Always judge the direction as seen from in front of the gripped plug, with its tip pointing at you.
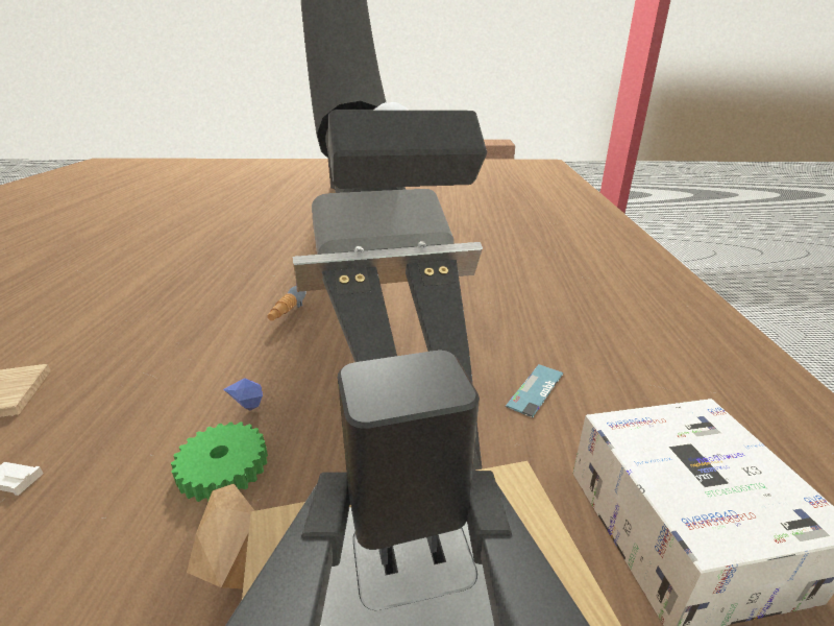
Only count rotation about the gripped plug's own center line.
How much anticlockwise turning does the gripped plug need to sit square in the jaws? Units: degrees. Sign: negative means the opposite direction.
13.9
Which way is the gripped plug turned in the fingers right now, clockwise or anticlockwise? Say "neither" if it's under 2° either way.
Clockwise
